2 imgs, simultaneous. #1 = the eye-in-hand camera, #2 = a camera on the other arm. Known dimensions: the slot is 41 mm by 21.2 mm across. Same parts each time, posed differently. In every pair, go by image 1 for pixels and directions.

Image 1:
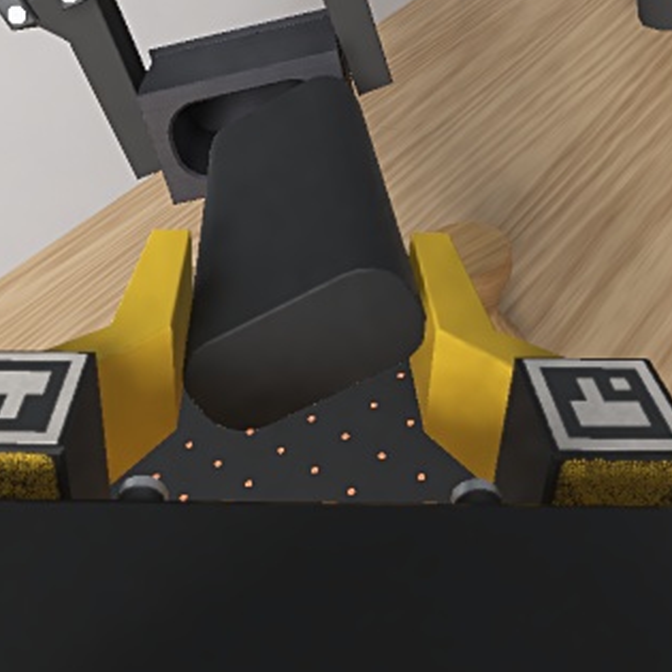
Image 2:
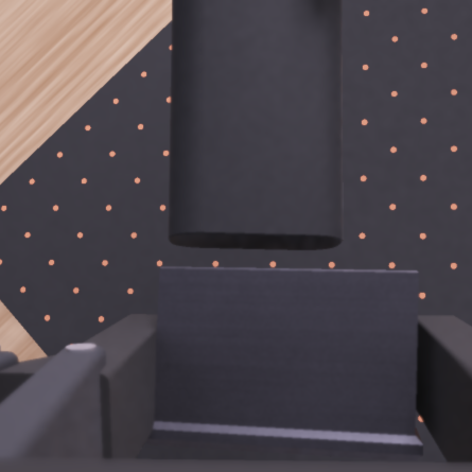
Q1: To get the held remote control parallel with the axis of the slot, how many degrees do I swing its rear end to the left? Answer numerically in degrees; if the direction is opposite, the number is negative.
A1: 2
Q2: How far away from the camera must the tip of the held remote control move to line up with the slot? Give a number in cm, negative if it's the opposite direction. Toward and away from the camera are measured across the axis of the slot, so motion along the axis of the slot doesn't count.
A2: 0.34
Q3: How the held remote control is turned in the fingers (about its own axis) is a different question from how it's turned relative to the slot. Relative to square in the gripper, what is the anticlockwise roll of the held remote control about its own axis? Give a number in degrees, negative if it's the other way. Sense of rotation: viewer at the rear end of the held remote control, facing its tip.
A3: 31
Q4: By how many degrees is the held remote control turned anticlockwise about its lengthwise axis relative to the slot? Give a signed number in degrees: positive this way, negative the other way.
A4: 16
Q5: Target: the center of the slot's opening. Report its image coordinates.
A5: (251, 131)
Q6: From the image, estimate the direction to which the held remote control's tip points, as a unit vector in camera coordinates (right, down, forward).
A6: [-0.04, -0.42, 0.90]

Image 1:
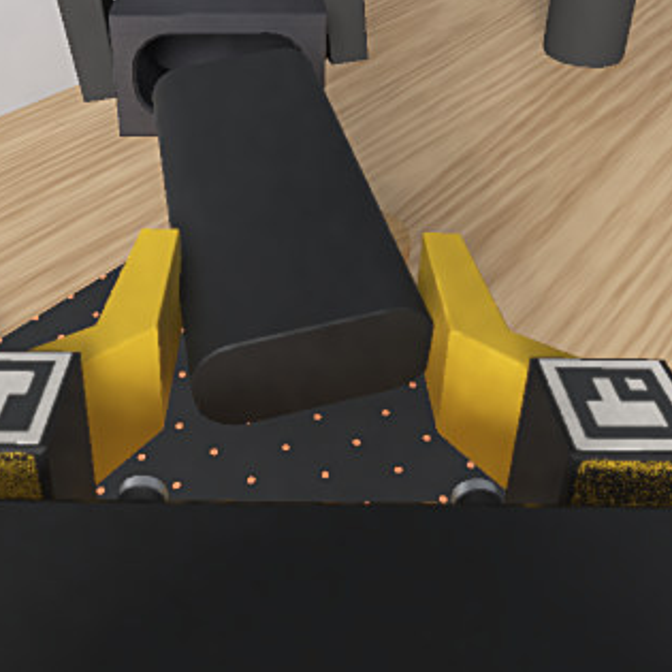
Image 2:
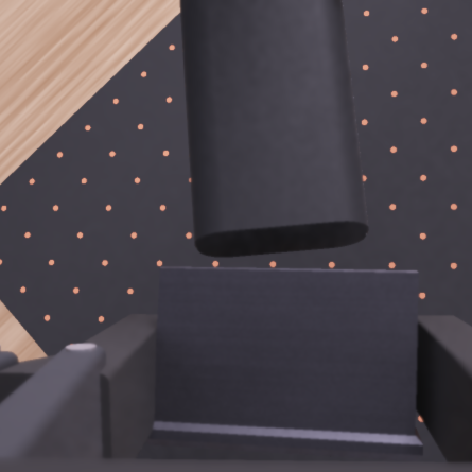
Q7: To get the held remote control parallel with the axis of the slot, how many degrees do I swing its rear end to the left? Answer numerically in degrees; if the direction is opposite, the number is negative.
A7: 8
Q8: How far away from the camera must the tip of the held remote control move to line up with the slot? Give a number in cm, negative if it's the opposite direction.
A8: -0.02
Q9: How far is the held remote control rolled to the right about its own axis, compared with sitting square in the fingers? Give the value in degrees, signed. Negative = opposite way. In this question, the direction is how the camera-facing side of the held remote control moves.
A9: -7
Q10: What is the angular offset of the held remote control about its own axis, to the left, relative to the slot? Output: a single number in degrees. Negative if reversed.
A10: 8
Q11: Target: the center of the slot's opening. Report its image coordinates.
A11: (220, 77)
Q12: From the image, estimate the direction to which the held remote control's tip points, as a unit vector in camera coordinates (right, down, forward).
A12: [-0.20, -0.57, 0.80]
